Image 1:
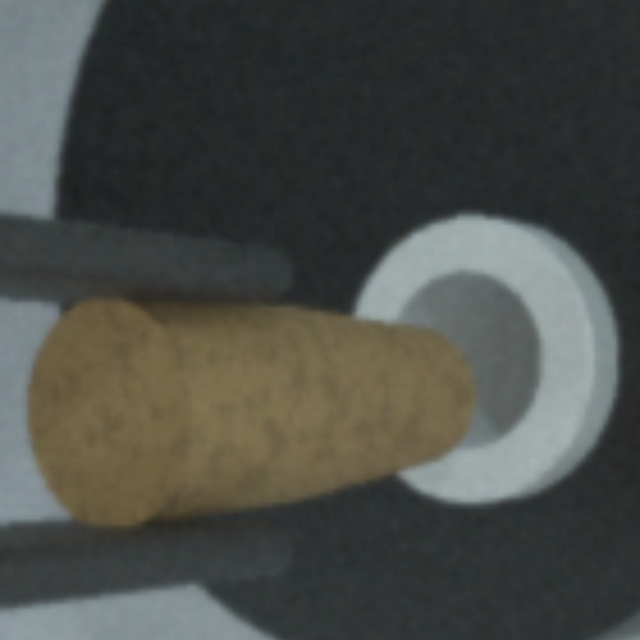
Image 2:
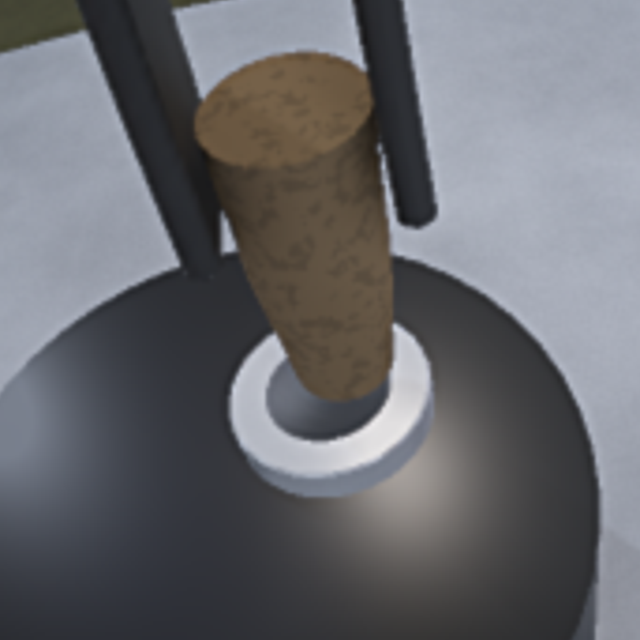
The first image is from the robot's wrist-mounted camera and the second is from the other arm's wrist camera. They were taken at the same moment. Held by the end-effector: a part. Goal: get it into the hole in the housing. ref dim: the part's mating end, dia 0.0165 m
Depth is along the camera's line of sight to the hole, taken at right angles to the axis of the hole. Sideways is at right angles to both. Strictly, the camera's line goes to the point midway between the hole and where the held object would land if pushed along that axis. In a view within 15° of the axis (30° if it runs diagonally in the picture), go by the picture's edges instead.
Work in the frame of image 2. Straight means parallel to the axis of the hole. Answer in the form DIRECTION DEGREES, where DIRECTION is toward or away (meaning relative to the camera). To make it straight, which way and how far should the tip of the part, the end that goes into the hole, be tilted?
toward 3
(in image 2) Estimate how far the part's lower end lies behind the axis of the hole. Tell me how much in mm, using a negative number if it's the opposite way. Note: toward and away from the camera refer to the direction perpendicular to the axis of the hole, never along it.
-1.5
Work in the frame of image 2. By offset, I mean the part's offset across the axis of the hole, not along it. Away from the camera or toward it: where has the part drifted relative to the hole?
Toward it
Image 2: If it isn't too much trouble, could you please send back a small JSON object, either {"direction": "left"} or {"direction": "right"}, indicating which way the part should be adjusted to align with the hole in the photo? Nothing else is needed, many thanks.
{"direction": "left"}
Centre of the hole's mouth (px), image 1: (463, 360)
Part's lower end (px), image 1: (417, 395)
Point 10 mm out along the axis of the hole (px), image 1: (405, 359)
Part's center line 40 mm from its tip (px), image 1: (111, 414)
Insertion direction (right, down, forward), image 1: [0.60, -0.02, 0.80]
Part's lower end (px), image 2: (344, 358)
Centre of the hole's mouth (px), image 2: (327, 387)
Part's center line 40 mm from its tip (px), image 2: (284, 110)
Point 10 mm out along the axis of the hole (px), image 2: (312, 338)
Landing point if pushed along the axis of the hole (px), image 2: (353, 389)
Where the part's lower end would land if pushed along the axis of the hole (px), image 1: (453, 394)
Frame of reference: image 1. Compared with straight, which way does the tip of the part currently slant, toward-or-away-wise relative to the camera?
Toward the camera
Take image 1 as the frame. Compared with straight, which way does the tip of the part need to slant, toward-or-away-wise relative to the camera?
Away from the camera
